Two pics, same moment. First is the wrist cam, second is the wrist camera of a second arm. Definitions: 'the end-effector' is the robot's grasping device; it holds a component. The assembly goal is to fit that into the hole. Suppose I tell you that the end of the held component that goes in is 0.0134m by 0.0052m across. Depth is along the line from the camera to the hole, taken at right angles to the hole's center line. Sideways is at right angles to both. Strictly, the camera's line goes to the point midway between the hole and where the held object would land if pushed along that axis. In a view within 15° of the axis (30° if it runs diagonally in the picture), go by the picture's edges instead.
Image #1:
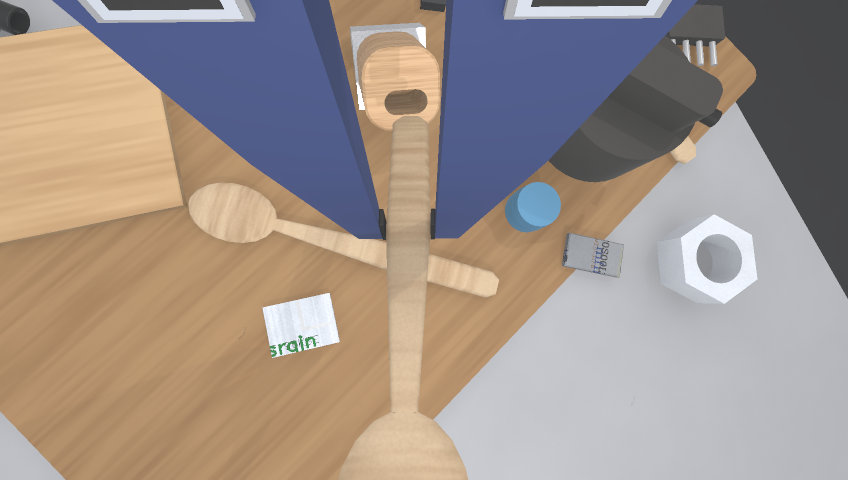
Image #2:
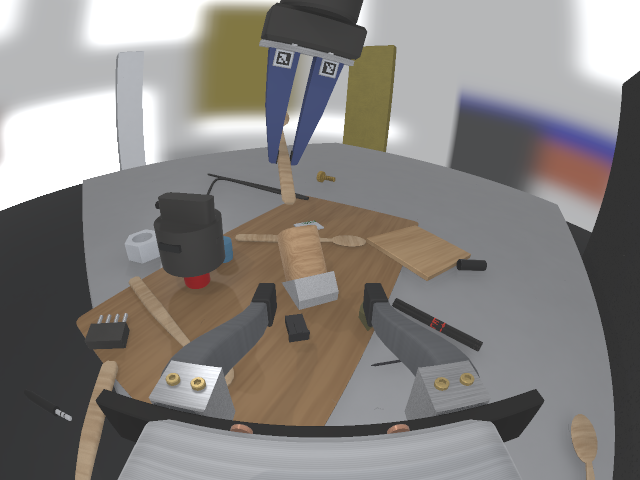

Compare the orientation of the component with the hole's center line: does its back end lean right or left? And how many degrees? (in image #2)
Right, 3 degrees

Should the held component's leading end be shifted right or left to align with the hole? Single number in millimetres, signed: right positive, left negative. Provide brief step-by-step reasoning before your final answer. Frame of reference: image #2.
Leading end at (289, 203), hole at (293, 232)
Gap along the axis ≈ 26.8 mm
Pushed straight in, it lands at (295, 231)
Its miss has a component of 2.4 px right
Scale that way ≈ 1.12 px/mm
Offset = 2.4 / 1.12 = 2.1 mm
So: -2.1

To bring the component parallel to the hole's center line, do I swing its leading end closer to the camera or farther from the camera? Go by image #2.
Farther
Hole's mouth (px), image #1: (406, 102)
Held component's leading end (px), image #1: (410, 119)
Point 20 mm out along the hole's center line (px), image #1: (413, 116)
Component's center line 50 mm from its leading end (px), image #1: (408, 212)
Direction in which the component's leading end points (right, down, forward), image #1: [-0.01, -0.74, 0.67]
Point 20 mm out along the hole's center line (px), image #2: (288, 210)
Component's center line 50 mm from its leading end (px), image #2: (284, 163)
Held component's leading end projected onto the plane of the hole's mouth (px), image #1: (401, 100)

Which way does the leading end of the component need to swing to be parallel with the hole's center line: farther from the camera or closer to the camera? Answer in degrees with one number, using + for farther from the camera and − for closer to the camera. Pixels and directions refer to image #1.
11

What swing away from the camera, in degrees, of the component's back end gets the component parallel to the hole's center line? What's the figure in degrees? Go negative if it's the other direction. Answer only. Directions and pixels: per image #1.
-11

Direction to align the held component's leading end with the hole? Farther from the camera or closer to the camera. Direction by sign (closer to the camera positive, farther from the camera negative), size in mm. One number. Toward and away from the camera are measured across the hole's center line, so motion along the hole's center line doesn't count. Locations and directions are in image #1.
-1.5
